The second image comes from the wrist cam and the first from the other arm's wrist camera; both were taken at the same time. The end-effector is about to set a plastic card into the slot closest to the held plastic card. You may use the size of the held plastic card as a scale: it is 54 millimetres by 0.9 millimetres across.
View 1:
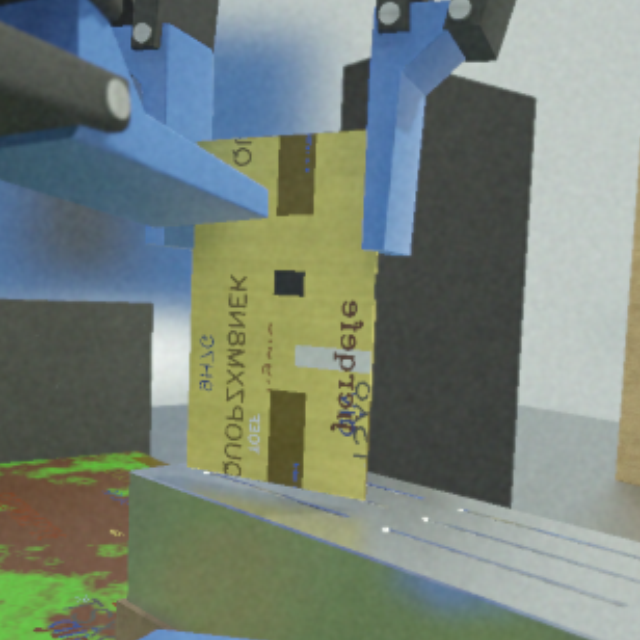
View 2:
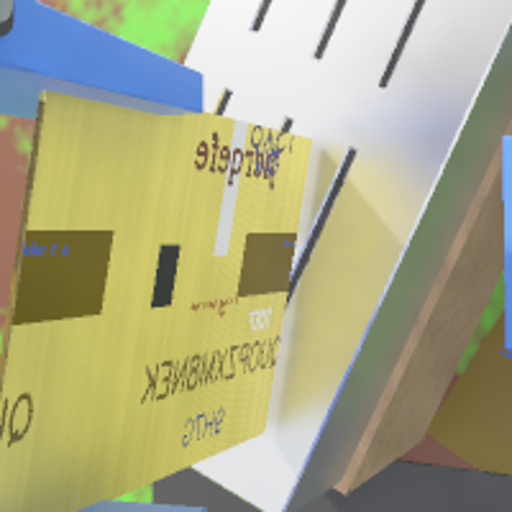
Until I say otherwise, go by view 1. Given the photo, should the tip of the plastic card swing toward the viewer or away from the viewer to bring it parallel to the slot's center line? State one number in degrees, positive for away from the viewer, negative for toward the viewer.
0
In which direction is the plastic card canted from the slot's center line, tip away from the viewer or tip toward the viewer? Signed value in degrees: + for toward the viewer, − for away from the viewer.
0
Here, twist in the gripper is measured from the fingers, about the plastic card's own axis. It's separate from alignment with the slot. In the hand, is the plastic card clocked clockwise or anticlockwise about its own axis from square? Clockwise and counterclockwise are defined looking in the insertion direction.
Clockwise
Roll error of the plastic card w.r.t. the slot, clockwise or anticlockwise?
Anticlockwise
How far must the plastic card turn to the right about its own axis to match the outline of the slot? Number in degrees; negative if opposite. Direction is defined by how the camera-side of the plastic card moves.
-16
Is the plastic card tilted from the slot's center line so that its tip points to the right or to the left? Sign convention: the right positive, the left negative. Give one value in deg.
0
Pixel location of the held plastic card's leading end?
(270, 482)
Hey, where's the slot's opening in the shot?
(270, 492)
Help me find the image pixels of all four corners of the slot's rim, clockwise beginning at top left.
(207, 472), (211, 472), (346, 515), (341, 516)
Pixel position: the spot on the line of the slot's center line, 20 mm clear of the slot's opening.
(273, 413)
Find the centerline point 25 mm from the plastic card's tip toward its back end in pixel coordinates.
(274, 384)
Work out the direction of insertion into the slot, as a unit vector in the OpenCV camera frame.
[-0.04, 1.00, 0.09]
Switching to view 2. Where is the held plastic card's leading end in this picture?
(286, 286)
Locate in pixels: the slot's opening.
(291, 285)
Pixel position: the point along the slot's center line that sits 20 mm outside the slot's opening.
(249, 290)
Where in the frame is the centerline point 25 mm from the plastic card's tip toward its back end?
(231, 292)
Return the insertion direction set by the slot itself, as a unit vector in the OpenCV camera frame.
[0.35, 0.01, 0.94]
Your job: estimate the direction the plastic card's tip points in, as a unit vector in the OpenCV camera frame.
[0.35, 0.02, 0.94]
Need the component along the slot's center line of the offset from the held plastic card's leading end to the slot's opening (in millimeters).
2
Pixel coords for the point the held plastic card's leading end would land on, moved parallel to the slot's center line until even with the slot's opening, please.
(291, 285)
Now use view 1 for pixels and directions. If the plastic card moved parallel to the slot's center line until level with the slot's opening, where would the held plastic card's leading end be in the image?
(270, 491)
